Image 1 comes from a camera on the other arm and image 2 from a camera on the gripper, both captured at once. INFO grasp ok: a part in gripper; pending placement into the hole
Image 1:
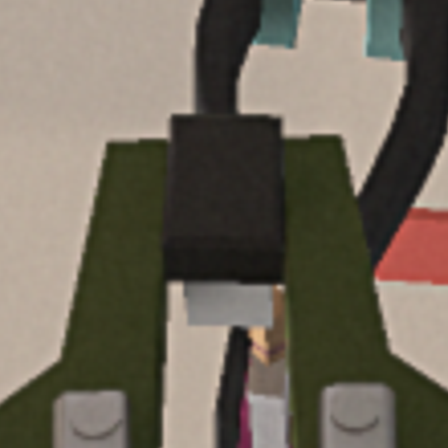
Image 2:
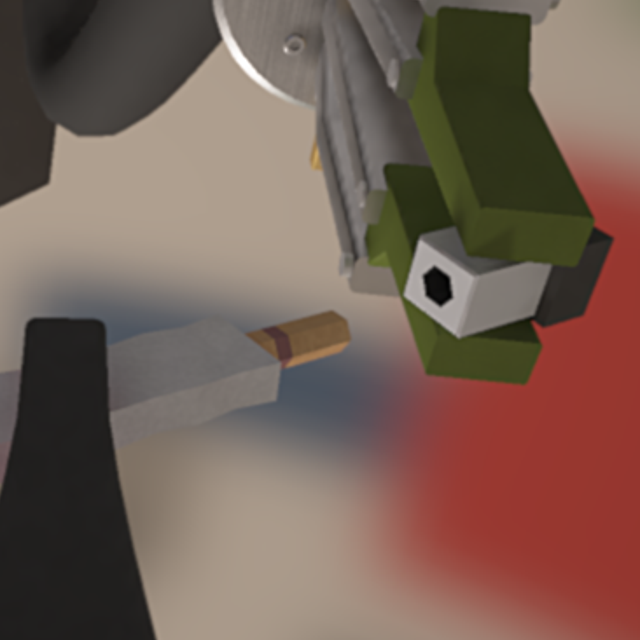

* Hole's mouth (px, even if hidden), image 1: (232, 275)
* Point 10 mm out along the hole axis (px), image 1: (235, 313)
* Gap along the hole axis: 23 mm
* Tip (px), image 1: (266, 301)
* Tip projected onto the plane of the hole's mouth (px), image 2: (479, 290)

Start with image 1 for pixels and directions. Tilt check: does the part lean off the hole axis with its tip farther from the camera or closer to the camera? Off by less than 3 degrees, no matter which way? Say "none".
none

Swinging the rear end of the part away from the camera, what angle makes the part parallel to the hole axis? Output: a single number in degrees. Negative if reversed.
0

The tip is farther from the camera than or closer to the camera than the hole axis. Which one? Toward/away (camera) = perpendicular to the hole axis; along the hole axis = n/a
Farther

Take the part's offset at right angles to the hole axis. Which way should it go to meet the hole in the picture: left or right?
Left

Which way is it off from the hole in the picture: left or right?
Right
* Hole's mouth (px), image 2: (437, 286)
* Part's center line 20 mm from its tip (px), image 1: (271, 364)
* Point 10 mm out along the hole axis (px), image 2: (379, 302)

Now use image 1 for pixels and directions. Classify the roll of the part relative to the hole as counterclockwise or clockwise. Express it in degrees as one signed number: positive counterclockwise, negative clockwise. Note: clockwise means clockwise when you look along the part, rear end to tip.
6
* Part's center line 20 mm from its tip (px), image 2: (196, 370)
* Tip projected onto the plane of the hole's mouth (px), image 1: (261, 217)
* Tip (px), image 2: (337, 330)

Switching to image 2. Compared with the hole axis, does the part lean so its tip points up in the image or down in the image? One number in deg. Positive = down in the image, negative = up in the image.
0
